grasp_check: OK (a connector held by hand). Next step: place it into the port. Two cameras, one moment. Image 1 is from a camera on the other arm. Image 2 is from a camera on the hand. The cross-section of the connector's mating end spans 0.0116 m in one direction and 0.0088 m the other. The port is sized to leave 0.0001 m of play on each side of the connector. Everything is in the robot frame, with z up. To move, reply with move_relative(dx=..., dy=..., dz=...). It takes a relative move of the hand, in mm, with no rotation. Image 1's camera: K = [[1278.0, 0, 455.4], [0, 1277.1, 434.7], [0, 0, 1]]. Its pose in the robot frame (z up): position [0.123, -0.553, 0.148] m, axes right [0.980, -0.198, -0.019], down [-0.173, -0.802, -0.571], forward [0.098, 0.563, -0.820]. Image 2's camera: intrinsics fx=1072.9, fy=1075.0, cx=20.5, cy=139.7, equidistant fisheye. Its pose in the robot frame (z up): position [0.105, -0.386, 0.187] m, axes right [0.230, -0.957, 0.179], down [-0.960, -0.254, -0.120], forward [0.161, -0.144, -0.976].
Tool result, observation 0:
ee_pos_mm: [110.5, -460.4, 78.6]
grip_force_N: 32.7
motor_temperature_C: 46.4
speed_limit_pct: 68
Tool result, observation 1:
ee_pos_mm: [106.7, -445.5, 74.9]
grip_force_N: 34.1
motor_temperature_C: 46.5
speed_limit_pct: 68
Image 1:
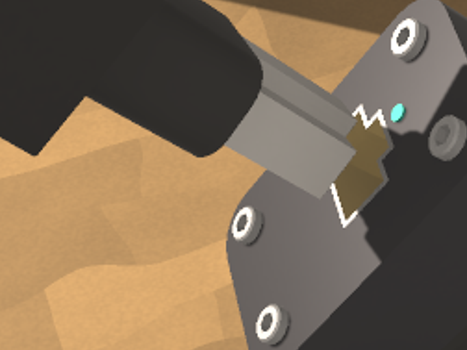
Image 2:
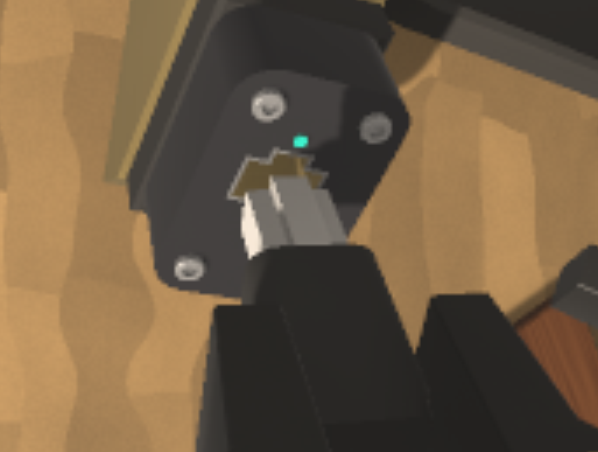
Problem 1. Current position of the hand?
[106.7, -445.5, 74.9]

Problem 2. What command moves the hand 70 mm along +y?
move_relative(dx=0.0, dy=70.0, dz=0.0)

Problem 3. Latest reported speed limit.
68%

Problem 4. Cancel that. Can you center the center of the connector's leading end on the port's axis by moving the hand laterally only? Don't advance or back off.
move_relative(dx=0.0, dy=0.0, dz=0.0)

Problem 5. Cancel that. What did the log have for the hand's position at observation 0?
[110.5, -460.4, 78.6]
